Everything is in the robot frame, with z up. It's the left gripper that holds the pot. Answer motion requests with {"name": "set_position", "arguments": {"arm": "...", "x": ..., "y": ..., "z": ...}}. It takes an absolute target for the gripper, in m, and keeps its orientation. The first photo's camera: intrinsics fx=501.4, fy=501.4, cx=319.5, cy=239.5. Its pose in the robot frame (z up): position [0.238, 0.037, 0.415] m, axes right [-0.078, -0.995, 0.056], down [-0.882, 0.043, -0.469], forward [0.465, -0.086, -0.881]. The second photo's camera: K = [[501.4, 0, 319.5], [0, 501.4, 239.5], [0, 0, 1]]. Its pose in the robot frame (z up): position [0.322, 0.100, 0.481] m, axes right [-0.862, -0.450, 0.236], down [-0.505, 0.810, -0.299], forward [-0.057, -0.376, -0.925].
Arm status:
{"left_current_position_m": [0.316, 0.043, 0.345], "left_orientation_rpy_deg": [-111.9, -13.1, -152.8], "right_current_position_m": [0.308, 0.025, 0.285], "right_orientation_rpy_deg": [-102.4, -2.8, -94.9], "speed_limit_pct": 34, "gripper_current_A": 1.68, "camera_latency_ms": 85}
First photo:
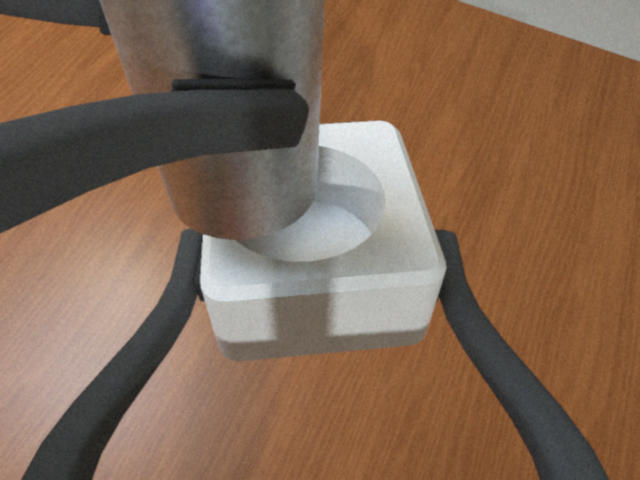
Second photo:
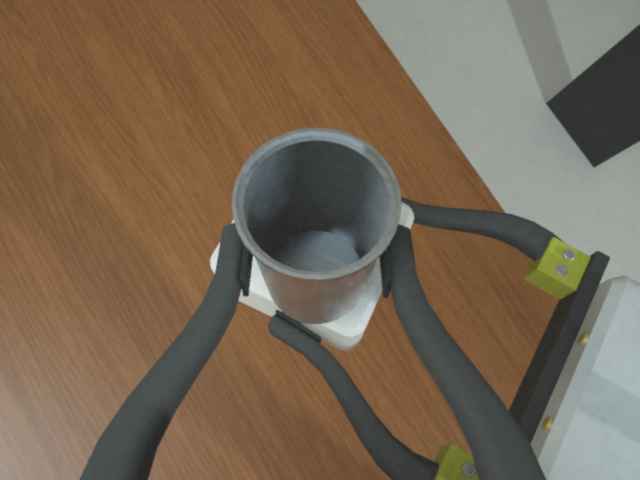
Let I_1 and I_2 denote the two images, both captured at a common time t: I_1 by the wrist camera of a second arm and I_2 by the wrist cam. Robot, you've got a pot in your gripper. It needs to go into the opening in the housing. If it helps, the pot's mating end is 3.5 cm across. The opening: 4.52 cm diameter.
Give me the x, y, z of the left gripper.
[0.316, 0.043, 0.345]
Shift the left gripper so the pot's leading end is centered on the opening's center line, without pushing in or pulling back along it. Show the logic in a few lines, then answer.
Now at [0.316, 0.043, 0.345]
Move by [0.008, -0.014, -0.001]
x: 0.316 + 0.008 = 0.324
y: 0.043 - 0.014 = 0.029
z: 0.345 - 0.001 = 0.344
Answer: {"name": "set_position", "arguments": {"arm": "left", "x": 0.324, "y": 0.029, "z": 0.344}}
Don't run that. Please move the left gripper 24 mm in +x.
{"name": "set_position", "arguments": {"arm": "left", "x": 0.340, "y": 0.043, "z": 0.345}}
